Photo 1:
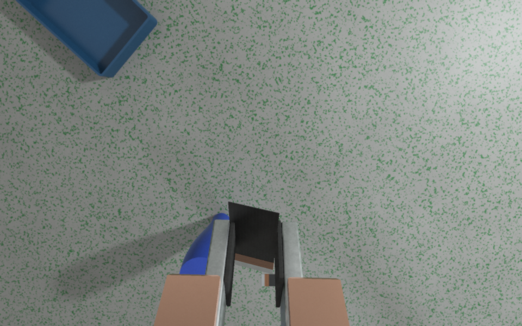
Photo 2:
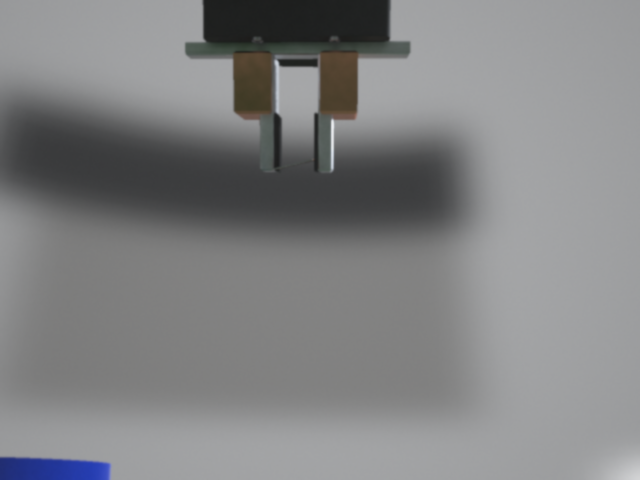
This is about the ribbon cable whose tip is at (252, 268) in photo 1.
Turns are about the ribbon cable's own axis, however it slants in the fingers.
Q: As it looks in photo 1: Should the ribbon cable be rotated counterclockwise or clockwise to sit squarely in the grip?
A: Counterclockwise
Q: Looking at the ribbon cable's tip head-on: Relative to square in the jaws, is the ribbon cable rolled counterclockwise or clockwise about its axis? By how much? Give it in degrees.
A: 14 deg counterclockwise
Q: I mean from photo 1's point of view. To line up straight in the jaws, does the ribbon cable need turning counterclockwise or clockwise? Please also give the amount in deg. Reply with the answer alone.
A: 14 deg counterclockwise
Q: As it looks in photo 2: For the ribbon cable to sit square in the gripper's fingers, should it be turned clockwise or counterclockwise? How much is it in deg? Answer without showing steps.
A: 14 deg clockwise
